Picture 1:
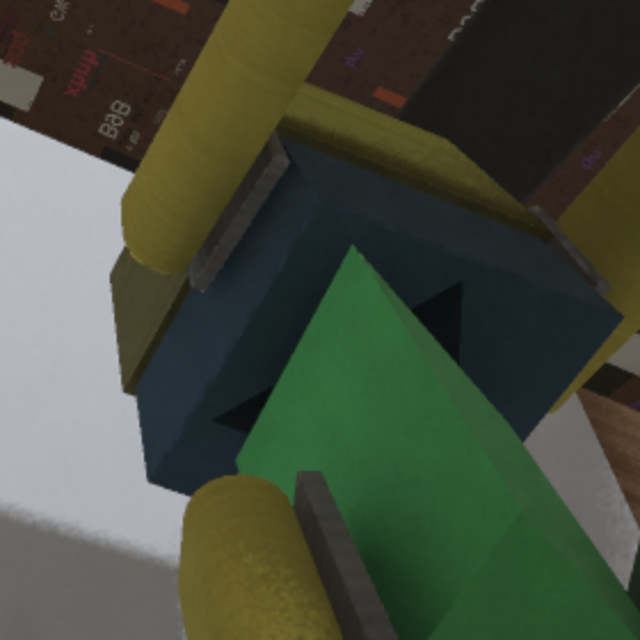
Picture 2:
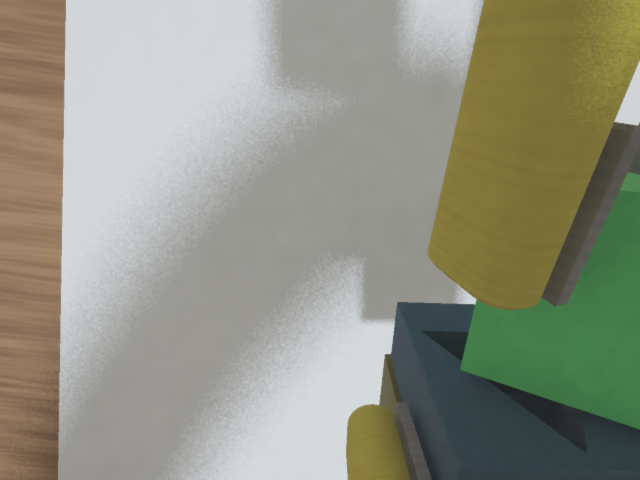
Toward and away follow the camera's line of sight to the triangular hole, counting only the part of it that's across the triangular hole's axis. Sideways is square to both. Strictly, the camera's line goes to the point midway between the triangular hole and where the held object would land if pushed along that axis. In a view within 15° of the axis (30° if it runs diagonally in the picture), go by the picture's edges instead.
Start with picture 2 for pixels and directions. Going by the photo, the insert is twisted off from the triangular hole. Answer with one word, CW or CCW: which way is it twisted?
CCW
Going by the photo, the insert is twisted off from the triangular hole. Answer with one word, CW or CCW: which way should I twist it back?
CW
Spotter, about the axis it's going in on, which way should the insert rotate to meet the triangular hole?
Clockwise
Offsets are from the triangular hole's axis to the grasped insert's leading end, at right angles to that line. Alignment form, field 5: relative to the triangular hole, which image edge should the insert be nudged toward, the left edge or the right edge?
Left edge
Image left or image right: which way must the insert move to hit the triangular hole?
Image left
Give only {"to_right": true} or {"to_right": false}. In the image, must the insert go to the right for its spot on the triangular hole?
{"to_right": false}
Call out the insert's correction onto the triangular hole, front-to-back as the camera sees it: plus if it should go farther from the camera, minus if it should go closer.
+0.6 mm
